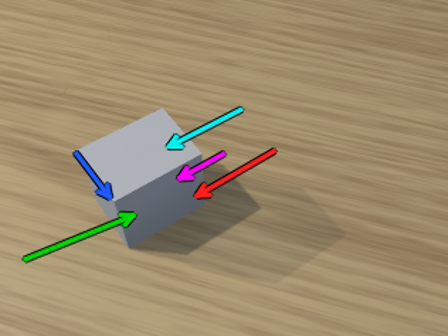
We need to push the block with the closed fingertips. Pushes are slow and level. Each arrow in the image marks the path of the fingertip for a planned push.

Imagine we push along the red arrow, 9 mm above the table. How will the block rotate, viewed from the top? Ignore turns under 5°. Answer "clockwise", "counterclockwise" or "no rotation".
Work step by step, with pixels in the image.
The push goes from [274, 151] to [197, 195].
In the image, it goes mostly left.
The center of mass is at [145, 179]. Projected to the push's height, it's at [148, 190].
The push's line passes below the center of mass.
Pushing left, below the center of mass, turns it clockwise.
Answer: clockwise
